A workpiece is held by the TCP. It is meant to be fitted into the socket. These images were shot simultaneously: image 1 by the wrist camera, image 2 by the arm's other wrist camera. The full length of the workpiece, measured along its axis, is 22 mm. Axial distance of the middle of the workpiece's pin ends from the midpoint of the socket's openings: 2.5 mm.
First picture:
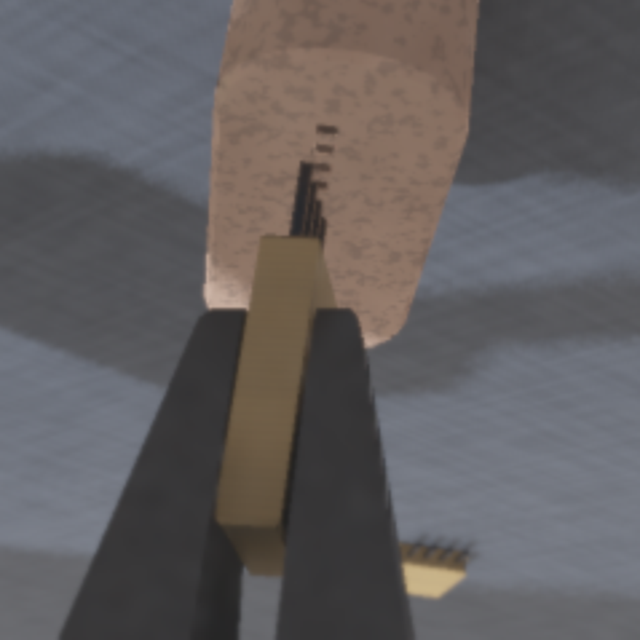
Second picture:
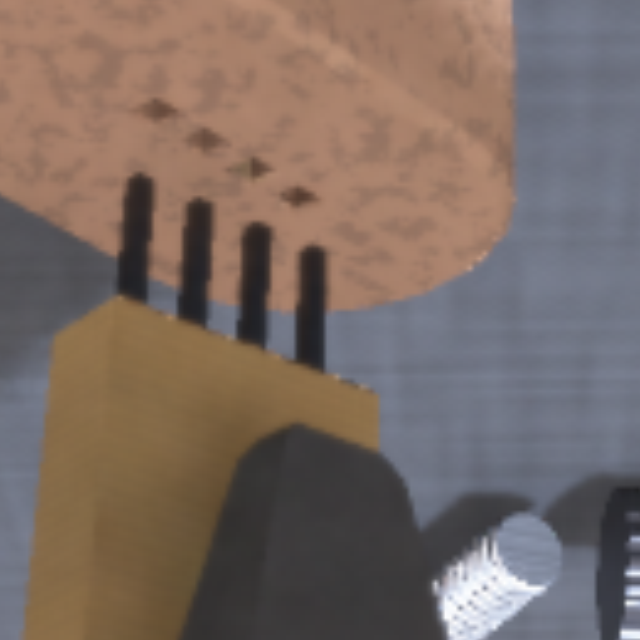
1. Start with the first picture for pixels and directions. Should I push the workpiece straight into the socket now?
Not yet. Twist the workpiece 11.5° clockwise, as seen from its tail end. Then push it straight in.
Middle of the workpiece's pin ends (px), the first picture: (314, 193)
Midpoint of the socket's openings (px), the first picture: (322, 159)
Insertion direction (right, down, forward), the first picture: [0.07, -0.82, 0.57]
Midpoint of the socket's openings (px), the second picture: (228, 157)
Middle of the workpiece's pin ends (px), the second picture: (229, 215)
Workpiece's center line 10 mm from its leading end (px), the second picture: (213, 476)
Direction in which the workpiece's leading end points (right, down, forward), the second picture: [-0.03, -0.80, 0.60]
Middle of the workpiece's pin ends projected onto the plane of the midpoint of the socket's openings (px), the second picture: (232, 156)
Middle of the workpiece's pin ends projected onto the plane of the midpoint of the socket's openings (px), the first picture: (319, 159)
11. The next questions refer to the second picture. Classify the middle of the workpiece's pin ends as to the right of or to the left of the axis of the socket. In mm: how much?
0.2 mm right
